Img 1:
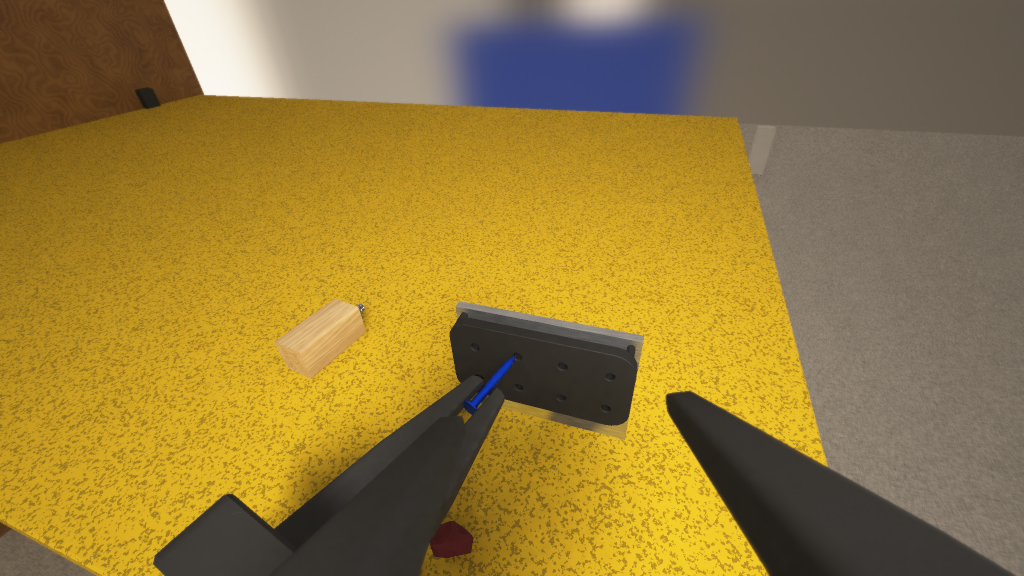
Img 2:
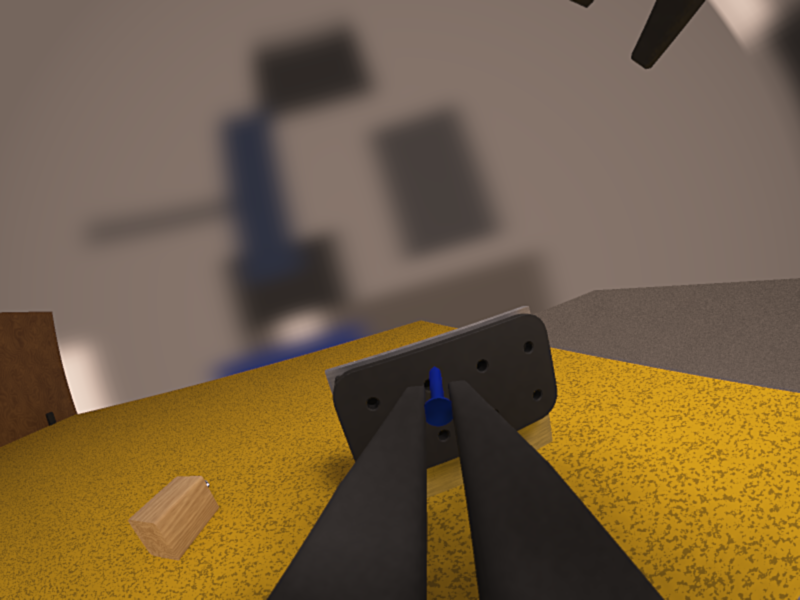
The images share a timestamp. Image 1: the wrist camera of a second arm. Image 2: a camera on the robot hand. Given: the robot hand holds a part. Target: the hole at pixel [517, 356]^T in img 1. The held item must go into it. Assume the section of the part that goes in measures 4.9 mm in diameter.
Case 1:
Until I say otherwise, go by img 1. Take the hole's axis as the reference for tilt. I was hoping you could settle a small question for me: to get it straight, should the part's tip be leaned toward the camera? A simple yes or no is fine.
No

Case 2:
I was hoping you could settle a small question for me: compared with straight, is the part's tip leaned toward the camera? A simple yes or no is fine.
Yes

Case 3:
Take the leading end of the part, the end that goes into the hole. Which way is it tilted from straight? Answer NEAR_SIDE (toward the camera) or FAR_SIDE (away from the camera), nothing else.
NEAR_SIDE

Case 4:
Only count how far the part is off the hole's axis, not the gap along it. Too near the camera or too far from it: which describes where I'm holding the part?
Too near the camera.

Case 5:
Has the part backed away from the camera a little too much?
No

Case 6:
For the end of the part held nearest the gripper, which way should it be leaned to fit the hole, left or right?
right
